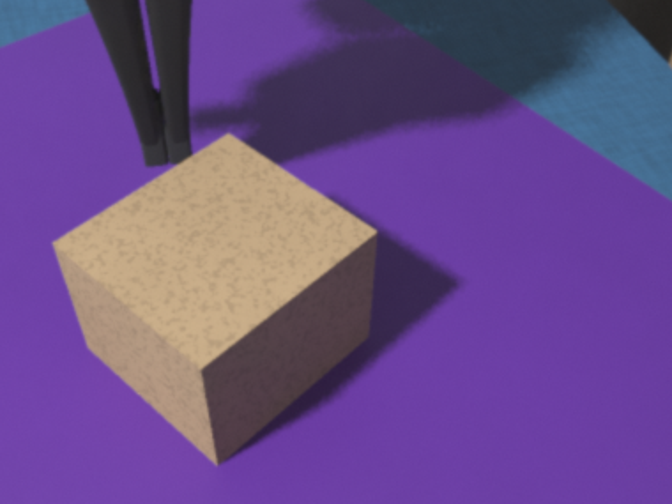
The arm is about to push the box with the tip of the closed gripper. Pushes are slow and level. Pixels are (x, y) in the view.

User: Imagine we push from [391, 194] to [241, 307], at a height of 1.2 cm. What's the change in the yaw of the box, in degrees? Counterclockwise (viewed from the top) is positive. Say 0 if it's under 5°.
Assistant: 0

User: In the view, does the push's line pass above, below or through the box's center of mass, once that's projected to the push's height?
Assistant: Through it

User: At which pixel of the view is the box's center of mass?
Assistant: [223, 293]
